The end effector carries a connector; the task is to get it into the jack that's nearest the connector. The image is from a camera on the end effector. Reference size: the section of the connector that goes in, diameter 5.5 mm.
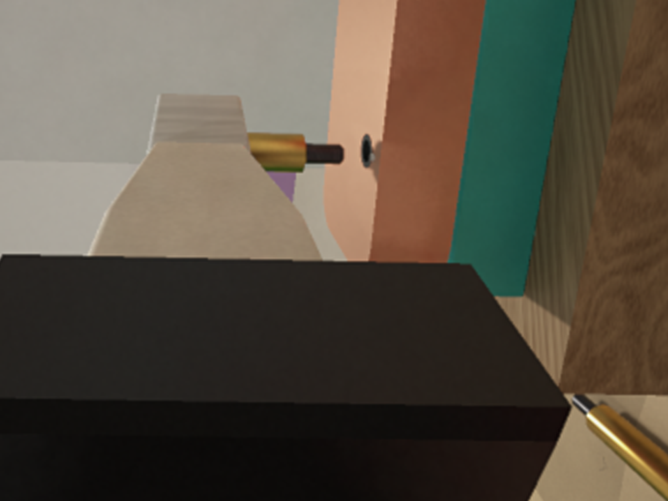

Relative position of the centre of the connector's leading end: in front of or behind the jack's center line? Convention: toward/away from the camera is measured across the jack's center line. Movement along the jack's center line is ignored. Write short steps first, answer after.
Leading end at [342, 154], jack at [366, 151]
Gap along the axis ≈ 4.8 mm
Pushed straight in, it lands at [360, 154]
Its miss has a component of 5.6 px away from the viewer
Scale that way ≈ 1.25 px/mm
Offset = 5.6 / 1.25 = 4.5 mm
Final answer: behind
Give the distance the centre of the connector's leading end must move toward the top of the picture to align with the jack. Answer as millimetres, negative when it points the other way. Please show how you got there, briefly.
Leading end at [342, 154], jack at [366, 151]
Gap along the axis ≈ 4.8 mm
Pushed straight in, it lands at [360, 154]
Its miss has a component of 4.0 px toward the bottom of the picture
Scale that way ≈ 3.81 px/mm
Offset = 4.0 / 3.81 = 1.0 mm
Final answer: 1.0
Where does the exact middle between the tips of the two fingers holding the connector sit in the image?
[197, 145]
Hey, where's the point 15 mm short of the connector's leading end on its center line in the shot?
[286, 152]
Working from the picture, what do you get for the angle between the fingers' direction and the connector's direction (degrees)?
90
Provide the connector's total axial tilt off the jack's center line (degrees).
0
